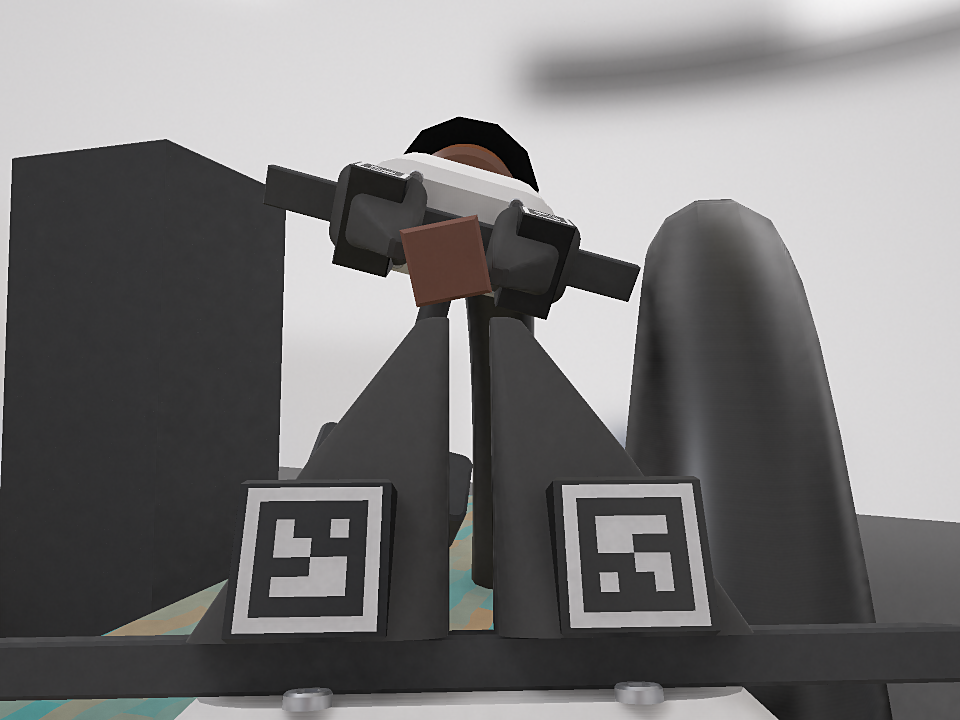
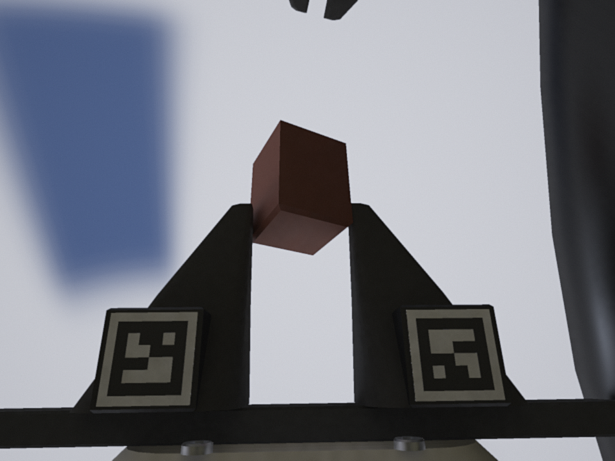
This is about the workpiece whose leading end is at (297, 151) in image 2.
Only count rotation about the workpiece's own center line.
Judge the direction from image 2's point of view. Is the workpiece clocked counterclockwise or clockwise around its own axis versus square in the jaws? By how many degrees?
Clockwise, 26.2 degrees

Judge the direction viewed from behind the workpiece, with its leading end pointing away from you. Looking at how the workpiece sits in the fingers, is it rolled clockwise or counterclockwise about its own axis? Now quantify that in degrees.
Clockwise, 26.2 degrees

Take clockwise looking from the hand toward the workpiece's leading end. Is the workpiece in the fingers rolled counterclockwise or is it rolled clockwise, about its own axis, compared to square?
Clockwise
